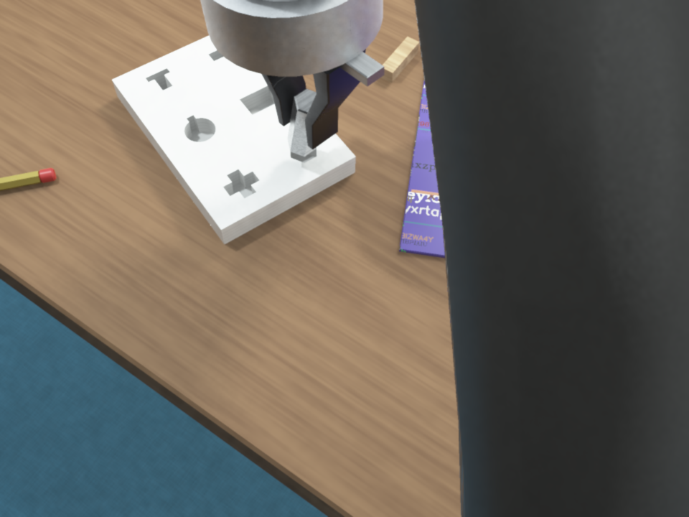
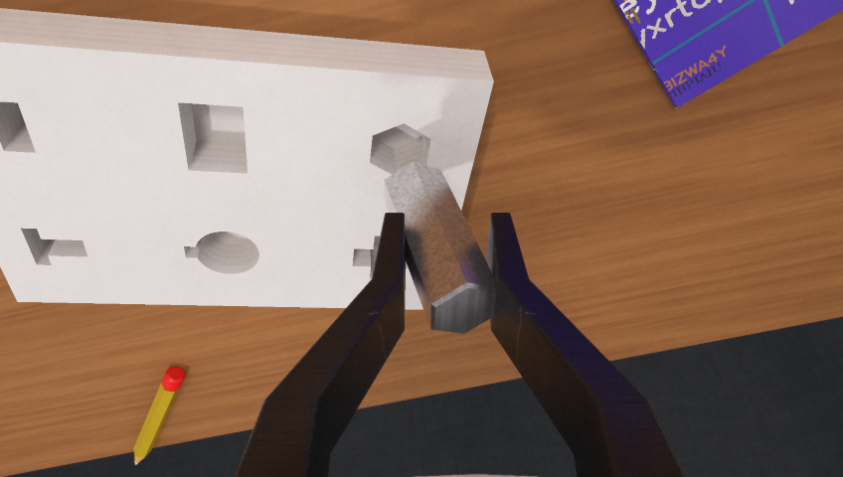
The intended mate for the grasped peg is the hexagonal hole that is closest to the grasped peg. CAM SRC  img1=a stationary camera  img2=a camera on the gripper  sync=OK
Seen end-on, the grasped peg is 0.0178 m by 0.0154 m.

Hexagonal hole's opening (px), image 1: (303, 150)
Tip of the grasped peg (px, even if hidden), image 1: (301, 144)
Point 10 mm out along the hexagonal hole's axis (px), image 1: (302, 140)
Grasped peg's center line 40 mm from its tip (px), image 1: (309, 105)
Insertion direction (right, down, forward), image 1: [-0.02, 0.51, 0.86]
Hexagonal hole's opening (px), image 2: (400, 151)
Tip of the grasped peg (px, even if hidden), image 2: (412, 186)
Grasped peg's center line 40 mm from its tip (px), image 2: (460, 298)
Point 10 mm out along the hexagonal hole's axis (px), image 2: (402, 174)
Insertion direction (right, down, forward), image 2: [-0.09, -0.71, 0.70]
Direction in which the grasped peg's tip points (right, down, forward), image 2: [-0.28, -0.68, 0.68]
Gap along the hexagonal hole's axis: 11.1 mm
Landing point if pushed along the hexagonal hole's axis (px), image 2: (409, 160)
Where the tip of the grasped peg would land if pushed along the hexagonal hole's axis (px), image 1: (302, 156)
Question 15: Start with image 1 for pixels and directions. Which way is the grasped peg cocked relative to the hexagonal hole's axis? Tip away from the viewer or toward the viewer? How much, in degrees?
Away, 8°
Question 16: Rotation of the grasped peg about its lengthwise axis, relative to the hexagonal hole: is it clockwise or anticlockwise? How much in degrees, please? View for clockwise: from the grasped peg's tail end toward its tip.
Anticlockwise, 8°
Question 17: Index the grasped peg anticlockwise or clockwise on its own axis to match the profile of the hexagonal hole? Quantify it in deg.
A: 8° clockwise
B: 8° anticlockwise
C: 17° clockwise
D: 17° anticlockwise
A
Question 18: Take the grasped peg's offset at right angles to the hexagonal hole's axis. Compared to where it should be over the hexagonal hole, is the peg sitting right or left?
left
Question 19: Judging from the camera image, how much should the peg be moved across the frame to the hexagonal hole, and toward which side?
1.0 mm toward the right
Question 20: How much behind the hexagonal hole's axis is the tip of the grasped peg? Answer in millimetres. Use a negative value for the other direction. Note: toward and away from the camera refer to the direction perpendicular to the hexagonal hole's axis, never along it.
-4.0
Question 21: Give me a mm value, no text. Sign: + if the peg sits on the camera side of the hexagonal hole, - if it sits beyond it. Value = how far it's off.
4.0
